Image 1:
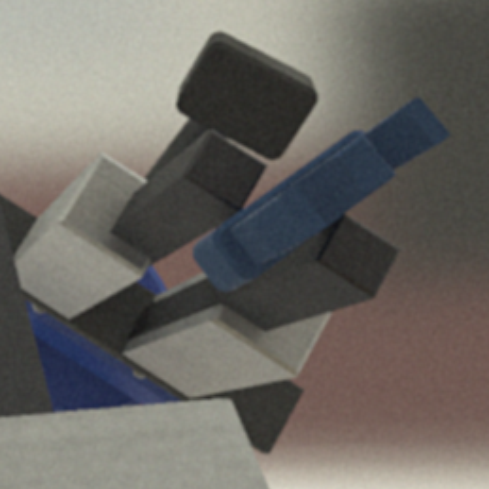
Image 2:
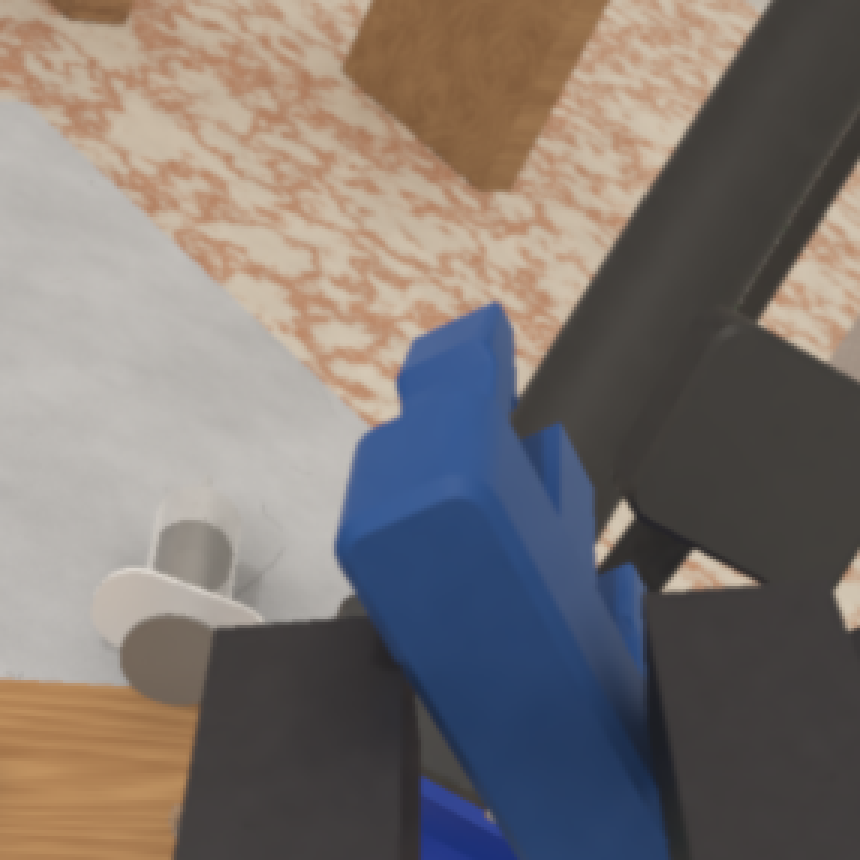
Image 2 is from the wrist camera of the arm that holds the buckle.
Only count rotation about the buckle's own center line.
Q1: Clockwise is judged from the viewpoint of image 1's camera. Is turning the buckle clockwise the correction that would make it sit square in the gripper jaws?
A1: No
